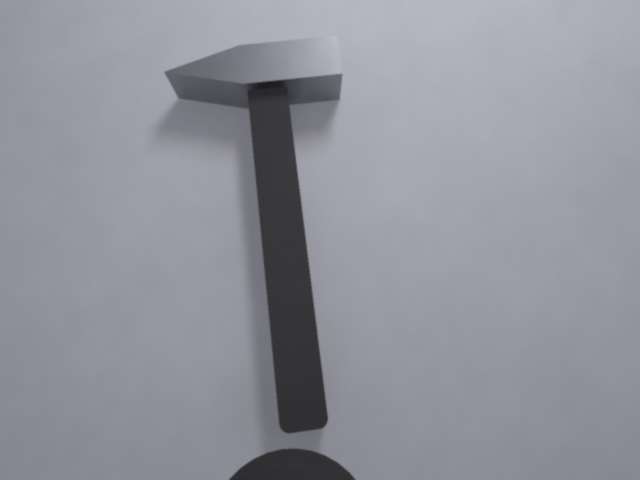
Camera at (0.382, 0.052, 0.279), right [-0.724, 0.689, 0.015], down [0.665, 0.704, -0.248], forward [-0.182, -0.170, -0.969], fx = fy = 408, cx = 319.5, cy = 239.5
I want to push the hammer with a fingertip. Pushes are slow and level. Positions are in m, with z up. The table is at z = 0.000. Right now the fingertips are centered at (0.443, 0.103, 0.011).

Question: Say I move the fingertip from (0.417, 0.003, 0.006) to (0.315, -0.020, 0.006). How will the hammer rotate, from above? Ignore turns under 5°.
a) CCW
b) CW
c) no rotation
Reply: a
